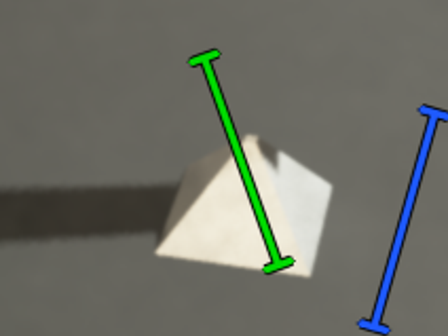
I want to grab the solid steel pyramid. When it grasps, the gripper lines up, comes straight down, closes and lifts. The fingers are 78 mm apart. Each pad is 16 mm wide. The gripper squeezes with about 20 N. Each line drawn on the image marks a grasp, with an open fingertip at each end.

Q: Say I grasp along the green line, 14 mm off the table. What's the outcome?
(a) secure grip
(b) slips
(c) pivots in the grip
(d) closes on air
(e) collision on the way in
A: b
